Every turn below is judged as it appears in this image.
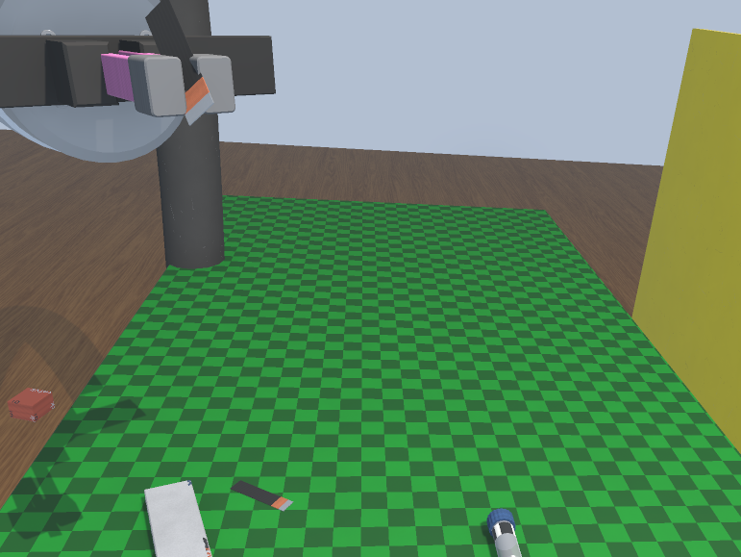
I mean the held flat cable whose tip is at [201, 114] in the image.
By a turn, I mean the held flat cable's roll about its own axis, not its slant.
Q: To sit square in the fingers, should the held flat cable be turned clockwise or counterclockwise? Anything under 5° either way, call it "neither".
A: Counterclockwise
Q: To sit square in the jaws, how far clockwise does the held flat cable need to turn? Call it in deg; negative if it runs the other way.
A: -32
